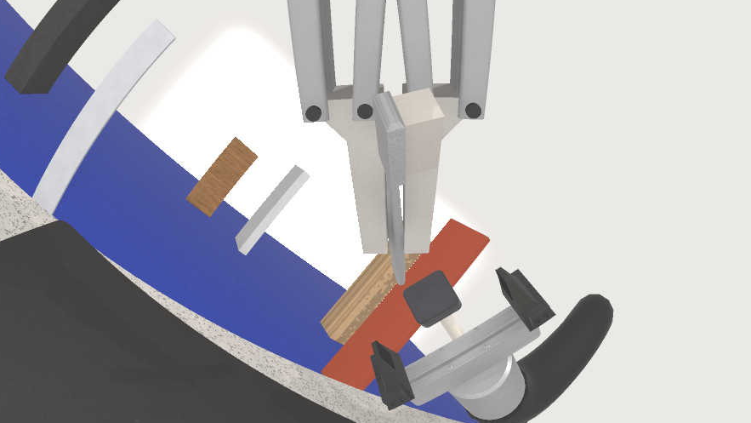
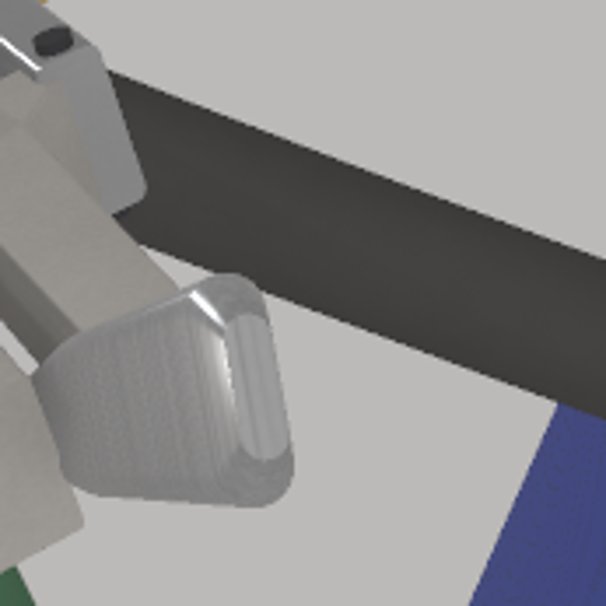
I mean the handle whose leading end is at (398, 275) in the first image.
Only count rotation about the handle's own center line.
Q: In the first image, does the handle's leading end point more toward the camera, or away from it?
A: away
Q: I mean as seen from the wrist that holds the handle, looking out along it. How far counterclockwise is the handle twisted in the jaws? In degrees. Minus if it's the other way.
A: 17
